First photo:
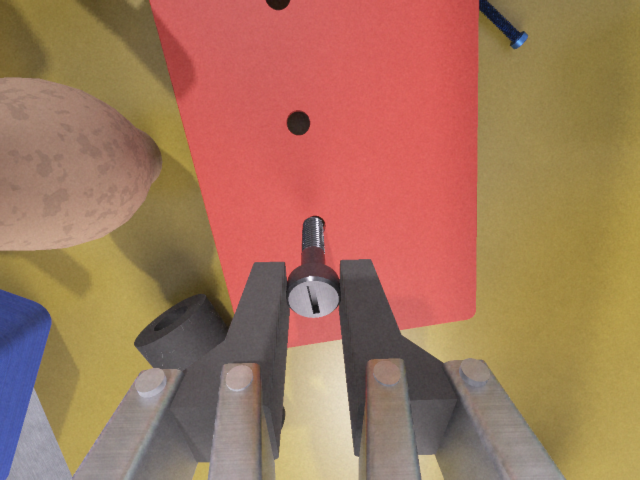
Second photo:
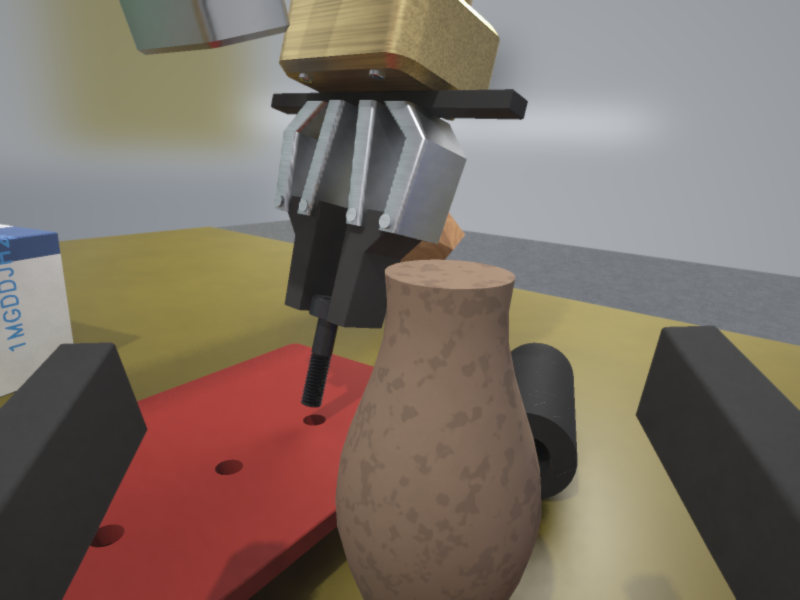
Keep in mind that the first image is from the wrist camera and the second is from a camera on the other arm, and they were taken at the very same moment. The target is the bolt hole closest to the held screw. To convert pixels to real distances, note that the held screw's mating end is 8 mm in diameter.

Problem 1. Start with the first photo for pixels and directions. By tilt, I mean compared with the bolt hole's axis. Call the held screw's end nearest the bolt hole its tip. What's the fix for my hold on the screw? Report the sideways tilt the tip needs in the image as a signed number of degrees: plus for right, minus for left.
-2.8°
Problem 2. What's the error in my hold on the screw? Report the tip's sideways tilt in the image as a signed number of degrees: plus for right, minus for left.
2.8°
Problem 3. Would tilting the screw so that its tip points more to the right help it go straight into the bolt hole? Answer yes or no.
no
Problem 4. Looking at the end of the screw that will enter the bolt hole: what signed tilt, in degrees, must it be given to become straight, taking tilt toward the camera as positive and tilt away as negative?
-14.6°
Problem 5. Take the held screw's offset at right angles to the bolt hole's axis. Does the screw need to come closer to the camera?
No.
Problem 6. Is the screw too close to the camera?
Yes.
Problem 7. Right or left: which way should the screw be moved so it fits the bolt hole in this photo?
right
